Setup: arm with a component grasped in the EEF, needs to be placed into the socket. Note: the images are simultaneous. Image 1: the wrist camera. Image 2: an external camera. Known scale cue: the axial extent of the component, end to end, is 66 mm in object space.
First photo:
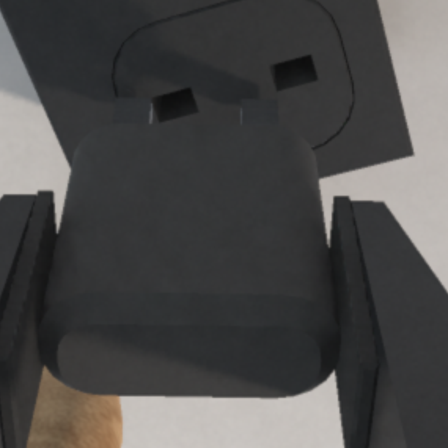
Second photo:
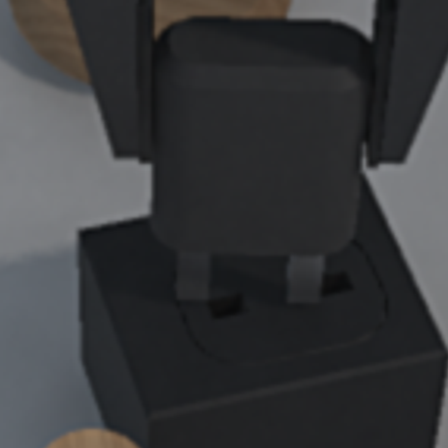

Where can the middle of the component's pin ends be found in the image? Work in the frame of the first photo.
(196, 106)
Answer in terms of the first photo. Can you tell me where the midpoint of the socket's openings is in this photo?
(233, 89)
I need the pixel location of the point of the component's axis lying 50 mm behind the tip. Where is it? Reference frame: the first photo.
(191, 284)
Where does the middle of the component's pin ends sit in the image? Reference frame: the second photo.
(247, 295)
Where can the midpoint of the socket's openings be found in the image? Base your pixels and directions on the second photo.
(280, 295)
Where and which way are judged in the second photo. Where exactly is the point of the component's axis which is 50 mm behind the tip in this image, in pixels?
(260, 108)
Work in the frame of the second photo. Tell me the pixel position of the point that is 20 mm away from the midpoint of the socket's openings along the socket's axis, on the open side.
(285, 223)
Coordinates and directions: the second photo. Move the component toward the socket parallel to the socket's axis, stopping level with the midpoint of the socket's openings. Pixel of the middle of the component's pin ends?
(247, 303)
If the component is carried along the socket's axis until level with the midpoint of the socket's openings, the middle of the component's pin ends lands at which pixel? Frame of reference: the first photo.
(196, 100)
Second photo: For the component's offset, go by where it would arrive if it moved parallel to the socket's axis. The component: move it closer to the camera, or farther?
Farther
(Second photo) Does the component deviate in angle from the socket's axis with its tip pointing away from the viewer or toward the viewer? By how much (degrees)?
away, 1°
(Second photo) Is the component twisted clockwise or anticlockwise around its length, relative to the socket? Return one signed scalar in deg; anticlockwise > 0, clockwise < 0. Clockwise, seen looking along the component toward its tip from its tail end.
-18
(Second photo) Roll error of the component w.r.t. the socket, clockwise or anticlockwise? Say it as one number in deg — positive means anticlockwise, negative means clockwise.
-18
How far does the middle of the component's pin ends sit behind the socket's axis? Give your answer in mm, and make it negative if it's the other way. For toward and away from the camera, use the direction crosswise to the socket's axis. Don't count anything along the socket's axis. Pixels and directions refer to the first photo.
2
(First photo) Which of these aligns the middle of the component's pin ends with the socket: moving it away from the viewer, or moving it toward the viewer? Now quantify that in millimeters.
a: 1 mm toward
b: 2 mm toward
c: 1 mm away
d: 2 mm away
b
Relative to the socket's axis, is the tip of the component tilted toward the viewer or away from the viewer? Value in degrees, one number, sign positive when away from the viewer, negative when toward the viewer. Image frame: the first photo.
-1
